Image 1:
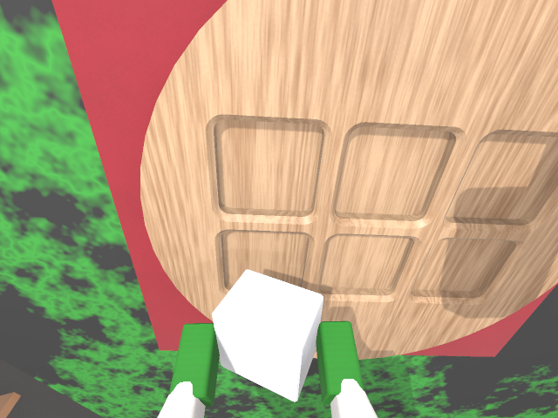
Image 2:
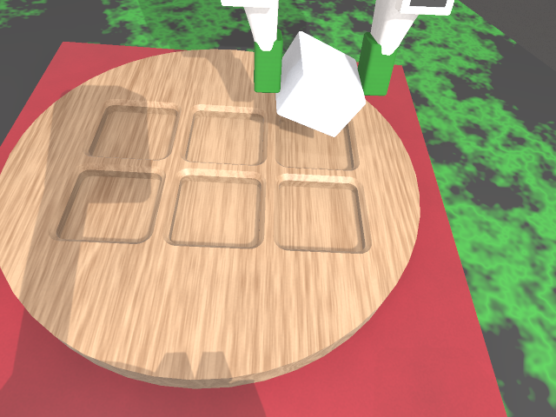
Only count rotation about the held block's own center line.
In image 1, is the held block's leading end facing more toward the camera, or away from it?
away

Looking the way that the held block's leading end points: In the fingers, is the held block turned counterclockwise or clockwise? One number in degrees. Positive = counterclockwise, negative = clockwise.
0
